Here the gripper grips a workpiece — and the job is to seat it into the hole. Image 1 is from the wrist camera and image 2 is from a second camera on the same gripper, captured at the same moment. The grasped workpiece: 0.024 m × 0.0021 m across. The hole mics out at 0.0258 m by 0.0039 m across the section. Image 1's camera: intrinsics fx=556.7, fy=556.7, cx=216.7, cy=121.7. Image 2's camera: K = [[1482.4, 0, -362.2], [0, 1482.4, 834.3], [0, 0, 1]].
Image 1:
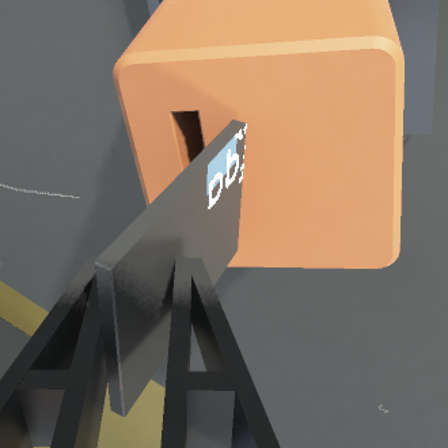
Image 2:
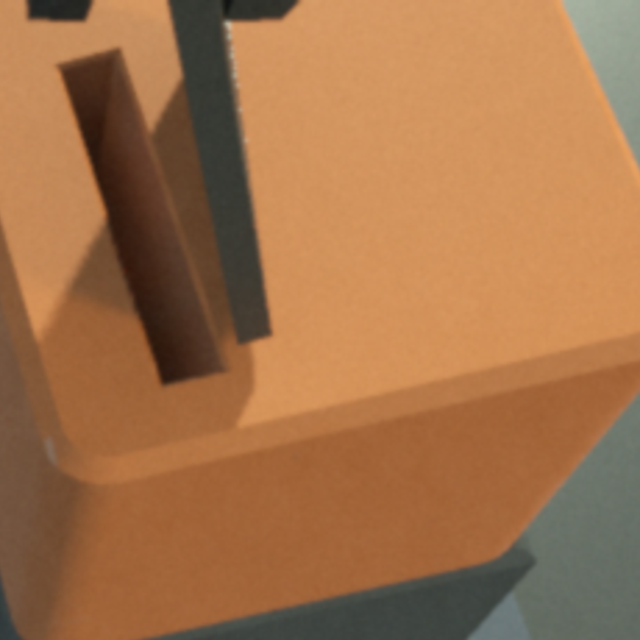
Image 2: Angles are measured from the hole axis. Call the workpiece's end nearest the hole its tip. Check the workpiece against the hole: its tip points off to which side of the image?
Right
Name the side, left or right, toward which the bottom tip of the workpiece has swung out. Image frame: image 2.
right
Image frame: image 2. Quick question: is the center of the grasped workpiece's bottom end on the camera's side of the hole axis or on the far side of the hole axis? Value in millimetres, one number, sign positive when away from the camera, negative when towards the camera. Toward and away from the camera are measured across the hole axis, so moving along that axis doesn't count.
2
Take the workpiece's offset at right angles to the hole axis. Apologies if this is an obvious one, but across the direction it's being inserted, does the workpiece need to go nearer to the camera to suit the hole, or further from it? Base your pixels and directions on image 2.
nearer
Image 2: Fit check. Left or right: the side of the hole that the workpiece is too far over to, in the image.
Right
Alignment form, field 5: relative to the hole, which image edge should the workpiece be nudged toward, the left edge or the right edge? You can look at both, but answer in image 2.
Left edge
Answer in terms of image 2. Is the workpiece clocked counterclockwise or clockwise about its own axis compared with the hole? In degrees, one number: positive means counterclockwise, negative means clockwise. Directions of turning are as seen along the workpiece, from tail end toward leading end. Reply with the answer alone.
-10
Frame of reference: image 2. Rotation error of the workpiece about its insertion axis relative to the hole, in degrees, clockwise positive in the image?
+10
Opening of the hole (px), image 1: [198, 184]
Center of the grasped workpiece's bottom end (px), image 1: [236, 188]
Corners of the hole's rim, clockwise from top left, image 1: [170, 113], [197, 112], [222, 247], [199, 247]
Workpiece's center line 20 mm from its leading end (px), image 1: [168, 274]
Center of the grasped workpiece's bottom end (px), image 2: [234, 185]
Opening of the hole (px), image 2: [138, 211]
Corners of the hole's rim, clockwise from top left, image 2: [59, 66], [117, 51], [224, 368], [162, 383]
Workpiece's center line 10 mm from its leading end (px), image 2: [215, 78]
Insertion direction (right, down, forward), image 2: [0.17, 0.27, 0.95]
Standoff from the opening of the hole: 1 mm
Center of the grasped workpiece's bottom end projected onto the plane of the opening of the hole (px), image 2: [232, 192]
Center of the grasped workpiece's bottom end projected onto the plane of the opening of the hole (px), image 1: [236, 186]
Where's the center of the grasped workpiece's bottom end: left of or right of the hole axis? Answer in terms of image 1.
Right
